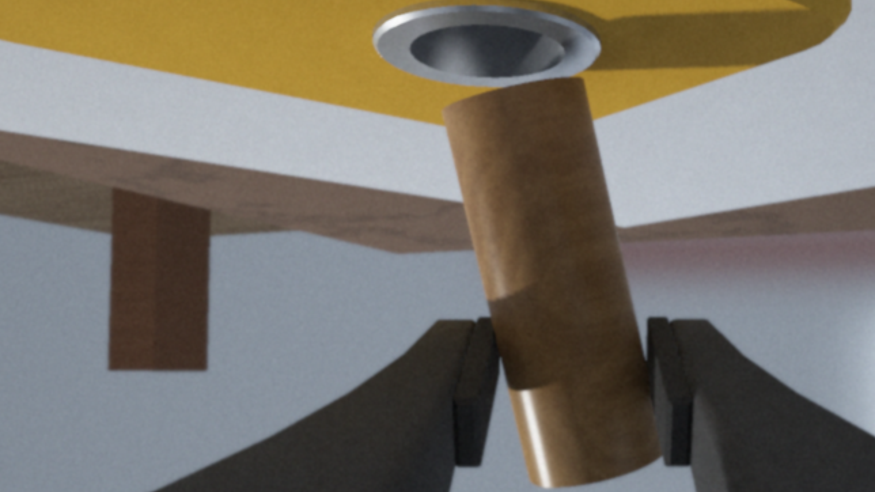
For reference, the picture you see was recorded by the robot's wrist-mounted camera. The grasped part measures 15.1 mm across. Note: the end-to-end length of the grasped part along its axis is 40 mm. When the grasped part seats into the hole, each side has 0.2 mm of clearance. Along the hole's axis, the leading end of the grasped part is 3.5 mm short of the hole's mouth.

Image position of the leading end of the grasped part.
[513, 96]
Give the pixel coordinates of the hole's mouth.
[487, 53]
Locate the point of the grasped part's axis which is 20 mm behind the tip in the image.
[556, 284]
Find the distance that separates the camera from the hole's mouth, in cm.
9.9 cm
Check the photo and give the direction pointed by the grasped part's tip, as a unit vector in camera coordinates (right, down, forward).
[-0.22, -0.97, -0.12]
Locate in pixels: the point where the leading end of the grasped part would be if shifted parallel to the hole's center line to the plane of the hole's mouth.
[513, 62]
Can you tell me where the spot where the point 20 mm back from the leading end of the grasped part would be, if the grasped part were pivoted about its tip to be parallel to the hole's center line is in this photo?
[512, 289]
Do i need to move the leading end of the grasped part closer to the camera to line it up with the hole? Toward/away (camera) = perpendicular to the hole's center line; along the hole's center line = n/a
yes
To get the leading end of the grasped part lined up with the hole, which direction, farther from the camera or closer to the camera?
closer
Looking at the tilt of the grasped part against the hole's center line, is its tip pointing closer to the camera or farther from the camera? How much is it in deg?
9° closer
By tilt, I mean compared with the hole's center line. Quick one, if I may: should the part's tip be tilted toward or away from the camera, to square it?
Away
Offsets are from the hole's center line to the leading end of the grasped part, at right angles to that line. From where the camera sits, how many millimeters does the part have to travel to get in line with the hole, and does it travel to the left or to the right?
2.6 mm, to the left
